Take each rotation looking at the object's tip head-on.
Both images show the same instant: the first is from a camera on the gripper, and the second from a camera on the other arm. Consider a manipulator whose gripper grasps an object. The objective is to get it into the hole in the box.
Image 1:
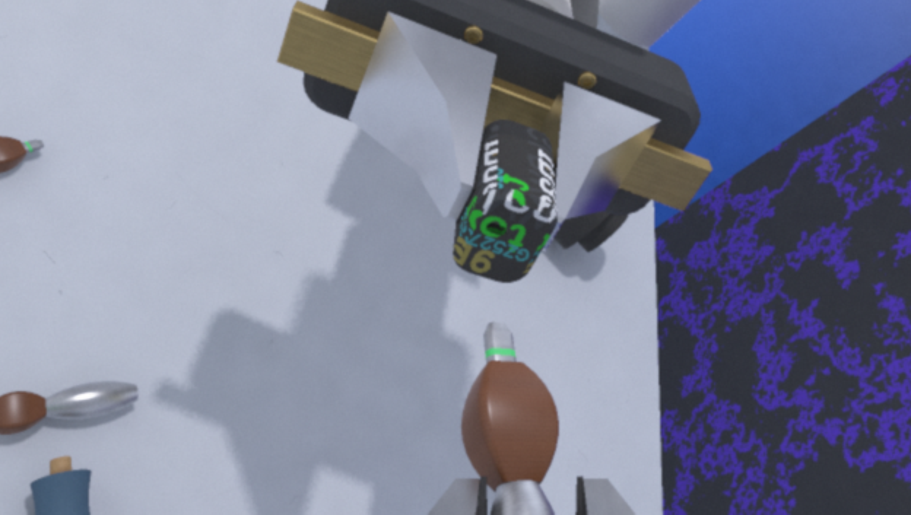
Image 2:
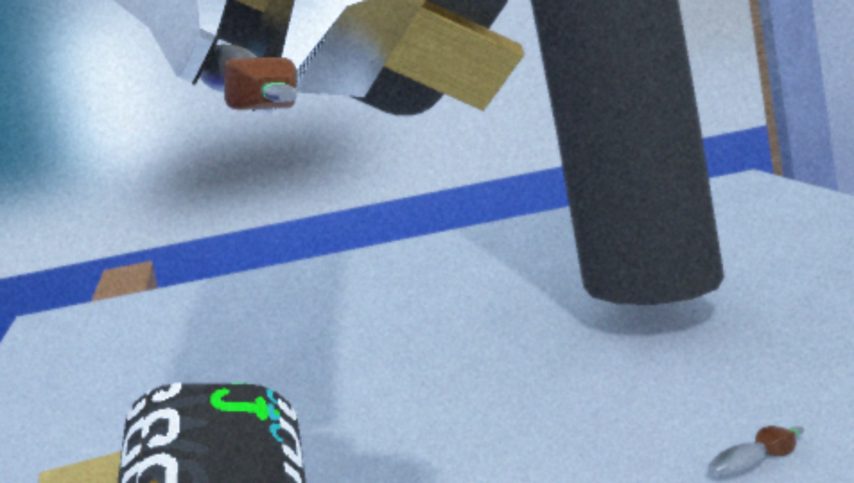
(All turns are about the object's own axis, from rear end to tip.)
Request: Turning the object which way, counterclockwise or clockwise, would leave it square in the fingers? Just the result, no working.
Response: Clockwise
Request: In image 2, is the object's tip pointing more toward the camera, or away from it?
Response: Toward
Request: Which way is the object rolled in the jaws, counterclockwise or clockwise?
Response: Counterclockwise
